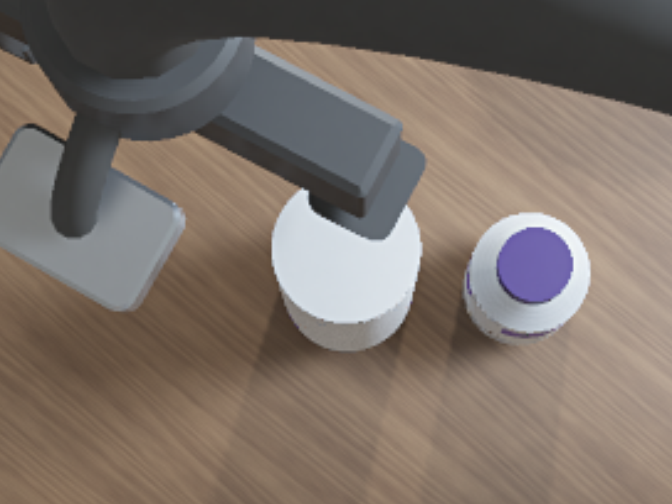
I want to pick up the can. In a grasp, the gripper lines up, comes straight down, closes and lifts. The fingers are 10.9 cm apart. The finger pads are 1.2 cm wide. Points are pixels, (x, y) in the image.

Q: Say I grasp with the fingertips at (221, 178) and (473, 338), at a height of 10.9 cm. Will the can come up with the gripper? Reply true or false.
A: true
